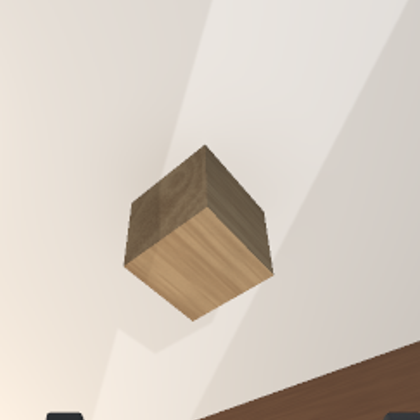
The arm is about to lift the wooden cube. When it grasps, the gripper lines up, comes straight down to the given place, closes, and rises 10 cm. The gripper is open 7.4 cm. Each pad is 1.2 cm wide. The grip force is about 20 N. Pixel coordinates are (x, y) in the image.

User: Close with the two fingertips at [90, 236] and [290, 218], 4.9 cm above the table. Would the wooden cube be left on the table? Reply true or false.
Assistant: true
